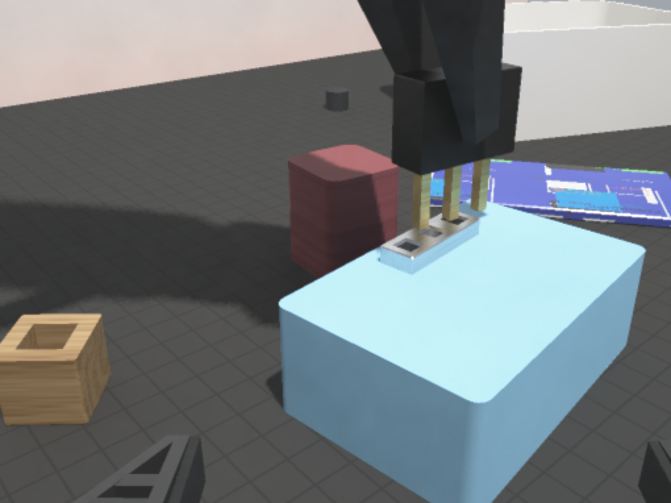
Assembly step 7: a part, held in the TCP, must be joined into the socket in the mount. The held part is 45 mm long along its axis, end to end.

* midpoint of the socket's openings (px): (432, 231)
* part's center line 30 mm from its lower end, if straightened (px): (456, 122)
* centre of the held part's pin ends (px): (450, 217)
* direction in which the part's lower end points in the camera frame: [0.00, 0.91, 0.41]
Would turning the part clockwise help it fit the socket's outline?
No.
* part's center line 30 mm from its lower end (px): (456, 122)
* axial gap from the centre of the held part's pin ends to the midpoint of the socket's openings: 0.2 mm
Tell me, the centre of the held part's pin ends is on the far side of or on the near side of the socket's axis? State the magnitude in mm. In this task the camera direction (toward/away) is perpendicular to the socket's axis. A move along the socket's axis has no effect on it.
far side, 10.6 mm
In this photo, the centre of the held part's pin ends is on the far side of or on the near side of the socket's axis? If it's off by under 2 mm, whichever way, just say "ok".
far side
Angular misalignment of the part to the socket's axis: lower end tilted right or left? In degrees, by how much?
0°
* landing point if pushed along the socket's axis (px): (450, 218)
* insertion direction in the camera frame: [-0.01, 0.91, 0.41]
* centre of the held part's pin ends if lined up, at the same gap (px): (432, 230)
